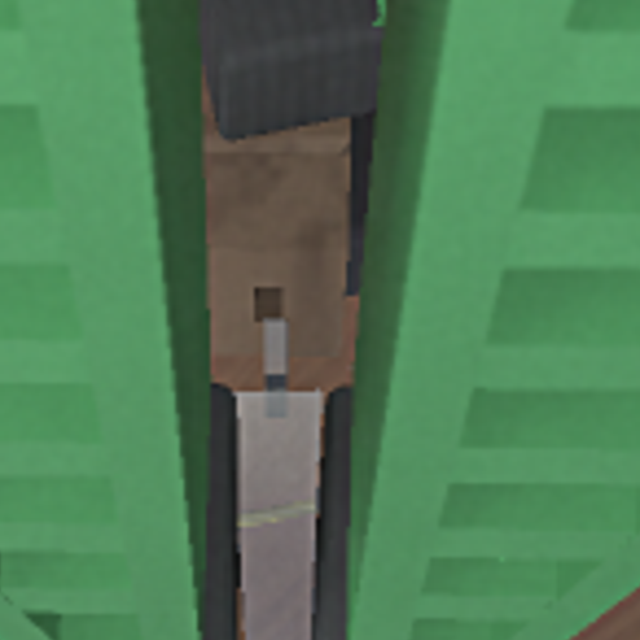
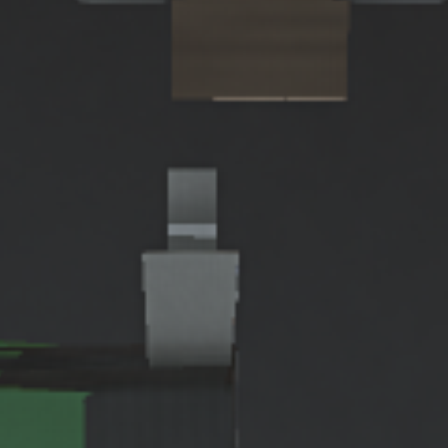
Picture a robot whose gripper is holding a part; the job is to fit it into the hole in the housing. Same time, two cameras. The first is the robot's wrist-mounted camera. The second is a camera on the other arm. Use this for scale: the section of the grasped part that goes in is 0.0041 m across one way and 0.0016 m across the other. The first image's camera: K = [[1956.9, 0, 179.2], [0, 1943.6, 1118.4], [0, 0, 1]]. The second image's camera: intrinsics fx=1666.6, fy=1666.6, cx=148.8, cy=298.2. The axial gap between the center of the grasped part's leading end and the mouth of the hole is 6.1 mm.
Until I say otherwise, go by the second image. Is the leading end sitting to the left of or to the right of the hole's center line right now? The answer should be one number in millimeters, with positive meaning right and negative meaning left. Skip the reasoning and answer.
-5.7
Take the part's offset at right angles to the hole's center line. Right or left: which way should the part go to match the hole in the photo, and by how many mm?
Right, 5.7 mm
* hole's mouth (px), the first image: [268, 305]
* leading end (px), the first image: [275, 334]
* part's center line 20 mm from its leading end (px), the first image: [276, 578]
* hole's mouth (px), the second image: [259, 99]
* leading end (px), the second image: [192, 169]
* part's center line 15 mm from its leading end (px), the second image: [191, 341]
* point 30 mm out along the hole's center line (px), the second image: [254, 440]
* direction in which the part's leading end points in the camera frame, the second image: [0.01, -1.00, -0.08]
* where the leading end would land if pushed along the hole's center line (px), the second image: [193, 99]
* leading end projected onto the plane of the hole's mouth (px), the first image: [277, 262]
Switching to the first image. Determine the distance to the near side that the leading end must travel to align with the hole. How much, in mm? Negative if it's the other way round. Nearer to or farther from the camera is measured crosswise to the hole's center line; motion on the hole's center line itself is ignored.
-5.6
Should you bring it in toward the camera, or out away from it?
Out away from it
